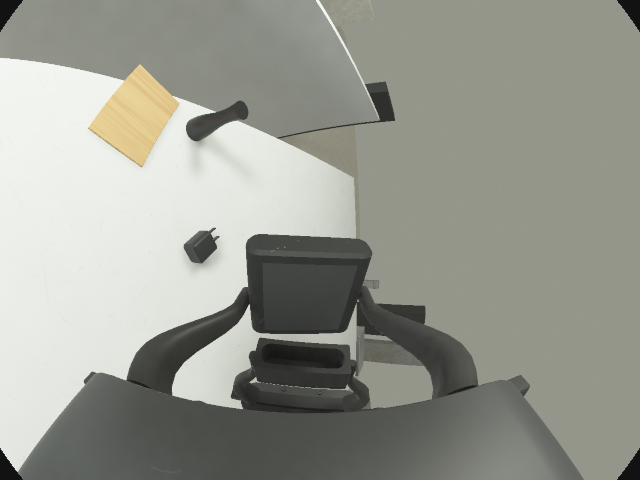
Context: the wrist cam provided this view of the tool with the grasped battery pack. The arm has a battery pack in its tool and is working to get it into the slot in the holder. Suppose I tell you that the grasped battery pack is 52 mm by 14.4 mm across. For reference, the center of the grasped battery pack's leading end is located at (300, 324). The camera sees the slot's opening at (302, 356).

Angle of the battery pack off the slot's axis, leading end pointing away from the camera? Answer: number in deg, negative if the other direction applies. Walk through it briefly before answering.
Leading end at (300, 324)
50 mm back along its center line: (310, 248)
If it were straight, that would be at (302, 245)
The difference has a component of 2.7 px nearer to the camera
At about 1.27 px/mm, that's 2.7 / 1.27 = 2.1 mm
Its tail end leans asin(2.1 / 50) = 2° that way, so its leading end points further from the camera
Answer: 2
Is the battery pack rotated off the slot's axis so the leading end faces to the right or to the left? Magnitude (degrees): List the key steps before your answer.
Leading end at (300, 324)
50 mm back along its center line: (310, 248)
If it were straight, that would be at (302, 245)
The difference has a component of 8.5 px to the right
At about 2.45 px/mm, that's 8.5 / 2.45 = 3.5 mm
Its tail end leans asin(3.5 / 50) = 4° that way, so its leading end points to the left
Answer: left, 4°
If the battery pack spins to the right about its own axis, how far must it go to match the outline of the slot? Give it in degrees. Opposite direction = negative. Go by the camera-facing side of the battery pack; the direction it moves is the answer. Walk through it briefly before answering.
Across its leading end, its midline runs from (254, 323) to (344, 323)
Matched to the slot, that would run from (255, 318) to (345, 329)
So it's rolled about 10° to the right
Answer: -10
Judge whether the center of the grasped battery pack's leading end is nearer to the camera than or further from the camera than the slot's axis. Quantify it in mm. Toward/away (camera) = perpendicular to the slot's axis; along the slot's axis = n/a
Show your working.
Leading end at (300, 324), slot at (302, 356)
Gap along the axis ≈ 30.4 mm
Pushed straight in, it lands at (300, 354)
Its miss has a component of 1.4 px further from the camera
Scale that way ≈ 1.29 px/mm
Offset = 1.4 / 1.29 = 1.1 mm
Answer: further, 1.1 mm
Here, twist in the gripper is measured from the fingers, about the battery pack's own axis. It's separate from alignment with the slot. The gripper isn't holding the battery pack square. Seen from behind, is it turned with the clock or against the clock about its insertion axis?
It's turned against the clock.
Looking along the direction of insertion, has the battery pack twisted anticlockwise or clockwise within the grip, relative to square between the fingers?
anticlockwise
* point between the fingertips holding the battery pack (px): (304, 292)
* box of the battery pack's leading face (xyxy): [254, 316, 344, 333]
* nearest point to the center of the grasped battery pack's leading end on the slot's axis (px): (303, 326)
